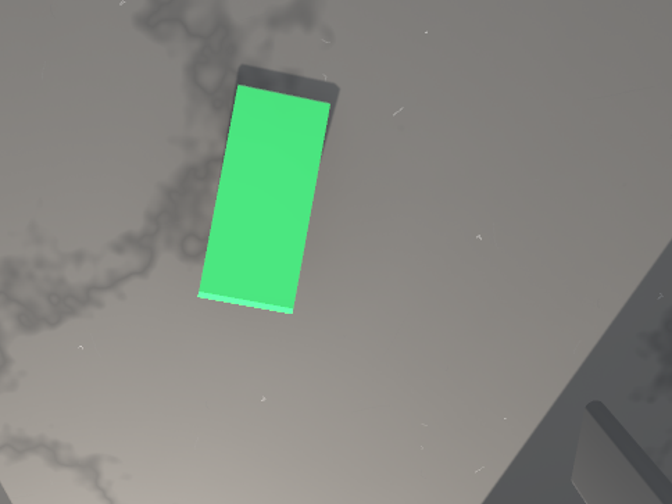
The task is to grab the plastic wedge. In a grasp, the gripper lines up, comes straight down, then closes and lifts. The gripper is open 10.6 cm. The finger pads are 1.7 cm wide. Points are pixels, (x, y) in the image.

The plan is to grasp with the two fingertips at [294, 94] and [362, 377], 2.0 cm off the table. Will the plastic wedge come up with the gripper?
No
